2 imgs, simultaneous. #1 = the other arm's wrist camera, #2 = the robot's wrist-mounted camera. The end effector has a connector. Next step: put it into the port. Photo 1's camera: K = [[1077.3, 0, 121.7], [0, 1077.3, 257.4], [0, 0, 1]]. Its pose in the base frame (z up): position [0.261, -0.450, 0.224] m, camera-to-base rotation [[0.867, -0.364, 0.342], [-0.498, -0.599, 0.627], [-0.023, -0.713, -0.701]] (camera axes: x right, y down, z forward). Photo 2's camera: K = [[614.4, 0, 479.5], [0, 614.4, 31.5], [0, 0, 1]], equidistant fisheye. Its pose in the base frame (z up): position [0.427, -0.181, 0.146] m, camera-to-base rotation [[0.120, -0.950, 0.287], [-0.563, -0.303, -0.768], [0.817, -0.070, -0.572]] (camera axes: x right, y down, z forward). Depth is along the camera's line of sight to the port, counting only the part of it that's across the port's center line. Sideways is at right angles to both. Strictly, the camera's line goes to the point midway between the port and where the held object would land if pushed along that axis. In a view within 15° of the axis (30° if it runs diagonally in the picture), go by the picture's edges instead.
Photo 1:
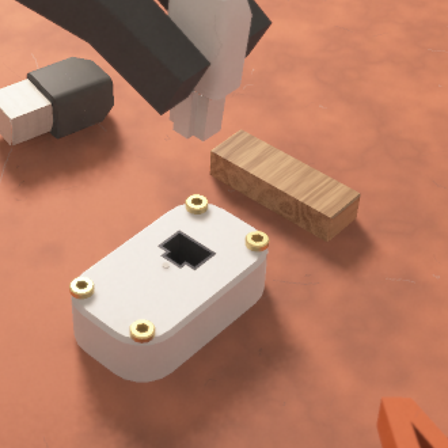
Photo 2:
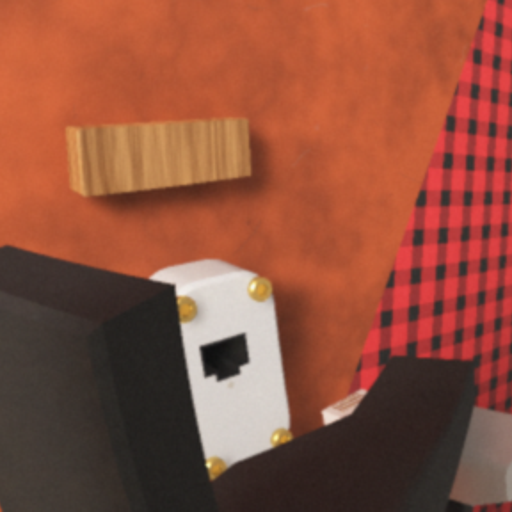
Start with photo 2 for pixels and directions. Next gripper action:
Swing the connector's back end 4° toward the bottom of the picture, pivoting on its tip. Move the connector 1 mm toward the bottom of the picture. Then push it straight in.
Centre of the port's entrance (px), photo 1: [186, 249]
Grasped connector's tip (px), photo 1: [194, 125]
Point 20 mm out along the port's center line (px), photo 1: [188, 196]
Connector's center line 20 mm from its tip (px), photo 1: [203, 60]
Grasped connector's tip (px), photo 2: [343, 413]
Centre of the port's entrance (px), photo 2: [225, 355]
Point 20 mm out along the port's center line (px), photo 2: [271, 381]
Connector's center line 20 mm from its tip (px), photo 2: [423, 439]
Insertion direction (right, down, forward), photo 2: [-0.82, 0.07, 0.57]
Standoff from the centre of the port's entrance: 43 mm
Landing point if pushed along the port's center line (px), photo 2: [227, 351]
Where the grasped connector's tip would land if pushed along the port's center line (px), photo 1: [190, 249]
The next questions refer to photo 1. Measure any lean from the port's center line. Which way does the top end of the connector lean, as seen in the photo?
Right
